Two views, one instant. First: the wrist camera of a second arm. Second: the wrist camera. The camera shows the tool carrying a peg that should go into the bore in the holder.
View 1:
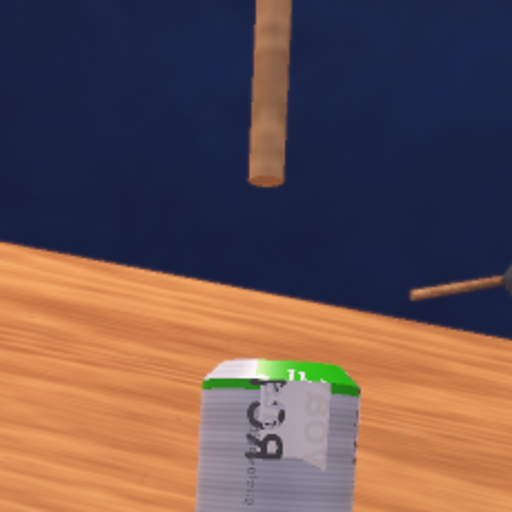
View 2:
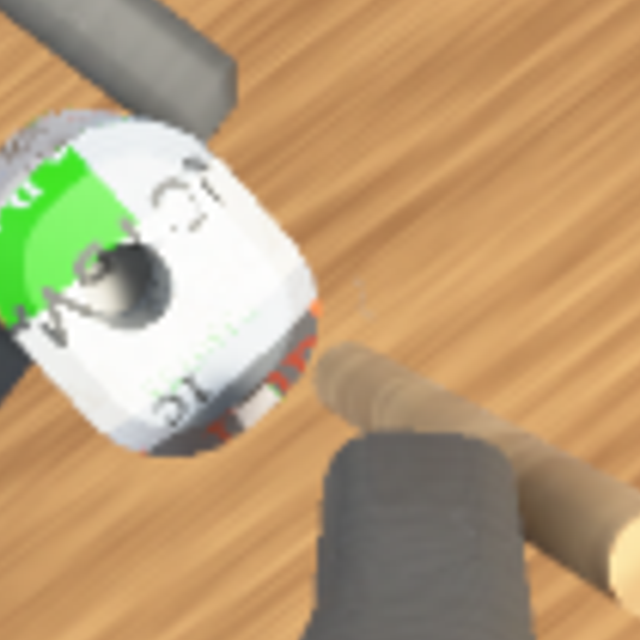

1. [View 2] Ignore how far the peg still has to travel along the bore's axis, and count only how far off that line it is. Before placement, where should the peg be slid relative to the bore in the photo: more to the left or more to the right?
It should be slid more to the left.
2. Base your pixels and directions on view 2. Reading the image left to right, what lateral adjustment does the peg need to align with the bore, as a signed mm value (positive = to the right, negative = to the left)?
-9.8 mm
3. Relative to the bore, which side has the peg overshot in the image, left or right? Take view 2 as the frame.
Right
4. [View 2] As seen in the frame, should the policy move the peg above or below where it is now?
Above
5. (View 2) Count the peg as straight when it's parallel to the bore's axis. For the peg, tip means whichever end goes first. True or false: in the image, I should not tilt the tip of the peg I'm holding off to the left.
True
